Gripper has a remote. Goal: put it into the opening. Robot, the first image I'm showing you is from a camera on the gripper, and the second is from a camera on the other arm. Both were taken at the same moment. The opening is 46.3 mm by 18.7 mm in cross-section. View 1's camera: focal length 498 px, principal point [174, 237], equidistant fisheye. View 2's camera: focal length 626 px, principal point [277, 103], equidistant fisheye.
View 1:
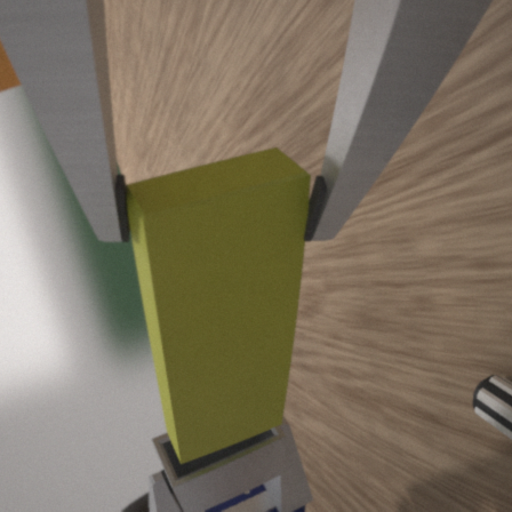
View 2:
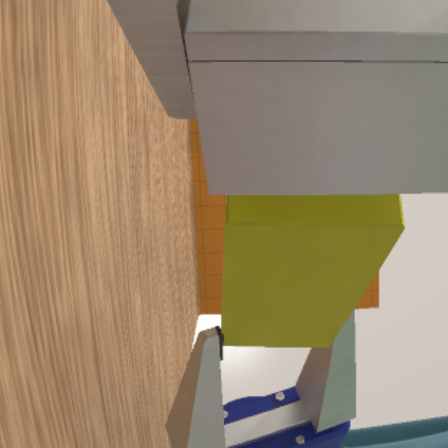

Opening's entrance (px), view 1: [217, 438]
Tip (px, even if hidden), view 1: [224, 429]
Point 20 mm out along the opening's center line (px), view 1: [214, 419]
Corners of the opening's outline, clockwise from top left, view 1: [161, 442], [255, 401], [274, 433], [177, 477]
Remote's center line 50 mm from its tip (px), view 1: [223, 354]
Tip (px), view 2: [315, 195]
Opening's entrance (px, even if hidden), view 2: [328, 147]
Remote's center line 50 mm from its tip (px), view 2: [293, 269]
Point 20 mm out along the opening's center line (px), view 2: [323, 193]
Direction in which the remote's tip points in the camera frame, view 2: [0.09, -0.60, -0.80]
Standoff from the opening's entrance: 14.9 mm
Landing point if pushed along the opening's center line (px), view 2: [319, 161]
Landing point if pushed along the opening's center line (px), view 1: [226, 443]

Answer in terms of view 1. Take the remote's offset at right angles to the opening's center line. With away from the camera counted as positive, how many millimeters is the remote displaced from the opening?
-3.1 mm

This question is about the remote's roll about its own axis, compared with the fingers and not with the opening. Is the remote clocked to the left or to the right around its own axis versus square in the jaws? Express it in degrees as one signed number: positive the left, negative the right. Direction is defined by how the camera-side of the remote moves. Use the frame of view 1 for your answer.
-20

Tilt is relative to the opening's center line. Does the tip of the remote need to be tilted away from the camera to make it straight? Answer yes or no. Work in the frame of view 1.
yes

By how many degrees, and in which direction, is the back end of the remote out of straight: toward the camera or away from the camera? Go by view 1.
5°, away from the camera

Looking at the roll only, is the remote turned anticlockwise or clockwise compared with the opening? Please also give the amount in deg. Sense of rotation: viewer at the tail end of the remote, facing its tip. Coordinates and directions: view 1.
Clockwise, 1°

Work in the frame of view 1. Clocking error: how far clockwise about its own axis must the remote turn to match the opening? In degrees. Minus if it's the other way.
-1

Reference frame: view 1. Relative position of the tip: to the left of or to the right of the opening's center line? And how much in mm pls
Right, 3.4 mm

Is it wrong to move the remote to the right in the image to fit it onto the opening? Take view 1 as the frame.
Yes
